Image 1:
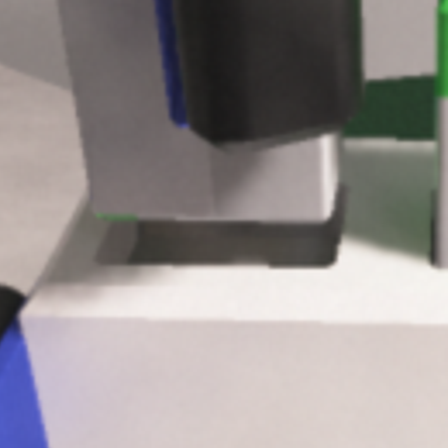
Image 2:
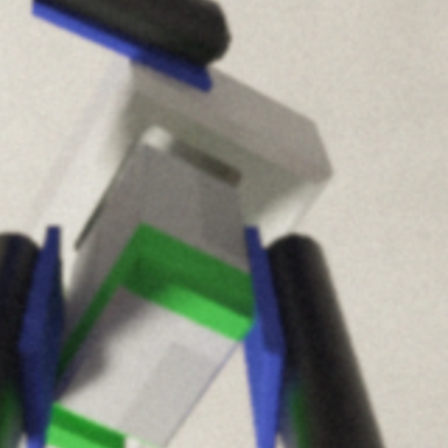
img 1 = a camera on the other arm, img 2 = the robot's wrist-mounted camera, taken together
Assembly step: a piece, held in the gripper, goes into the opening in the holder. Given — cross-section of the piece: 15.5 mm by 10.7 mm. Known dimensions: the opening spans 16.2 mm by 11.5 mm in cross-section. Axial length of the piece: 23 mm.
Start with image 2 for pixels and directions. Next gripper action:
It's lined up and straight, so push it straight in.
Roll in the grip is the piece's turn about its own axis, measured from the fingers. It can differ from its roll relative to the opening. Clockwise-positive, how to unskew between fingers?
-28°
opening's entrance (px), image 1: [227, 221]
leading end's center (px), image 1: [224, 185]
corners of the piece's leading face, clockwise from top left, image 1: [136, 150], [335, 154], [321, 223], [103, 218]
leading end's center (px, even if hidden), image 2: [154, 226]
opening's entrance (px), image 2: [155, 212]
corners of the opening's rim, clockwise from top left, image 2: [144, 121], [245, 173], [166, 295], [69, 249]
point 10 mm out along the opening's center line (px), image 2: [155, 261]
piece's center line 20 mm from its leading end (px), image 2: [152, 341]
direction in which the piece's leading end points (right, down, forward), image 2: [0.00, -0.44, 0.90]
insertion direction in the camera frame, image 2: [-0.01, -0.44, 0.90]
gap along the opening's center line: 3.0 mm
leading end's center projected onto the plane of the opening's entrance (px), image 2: [154, 212]
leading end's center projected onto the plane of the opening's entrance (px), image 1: [228, 222]
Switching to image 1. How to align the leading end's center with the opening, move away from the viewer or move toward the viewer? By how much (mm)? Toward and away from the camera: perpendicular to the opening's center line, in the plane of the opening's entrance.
away, 0.1 mm
